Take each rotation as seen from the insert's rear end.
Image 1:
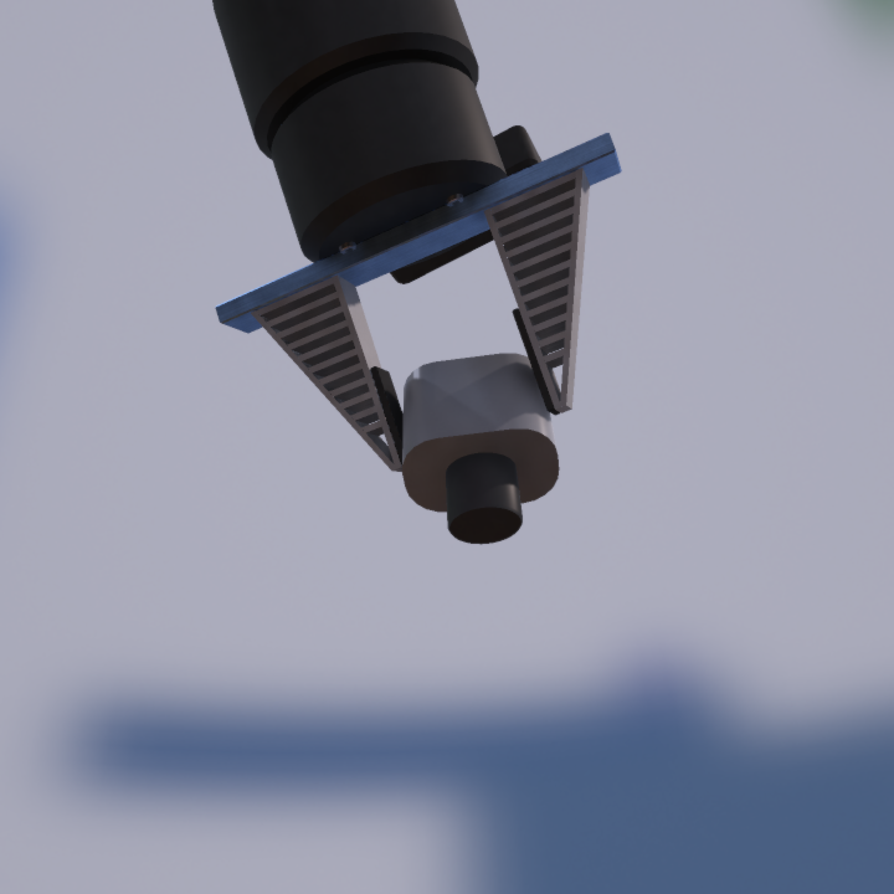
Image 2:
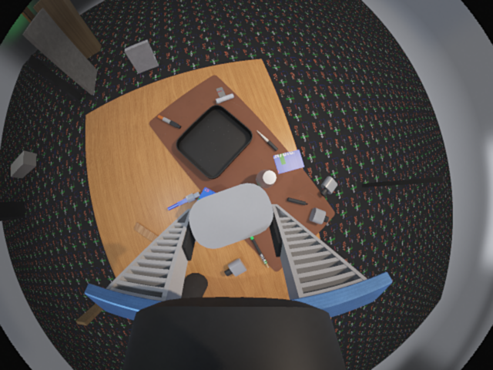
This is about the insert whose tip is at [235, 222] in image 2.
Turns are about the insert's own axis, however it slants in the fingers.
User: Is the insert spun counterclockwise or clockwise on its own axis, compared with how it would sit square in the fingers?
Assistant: counterclockwise
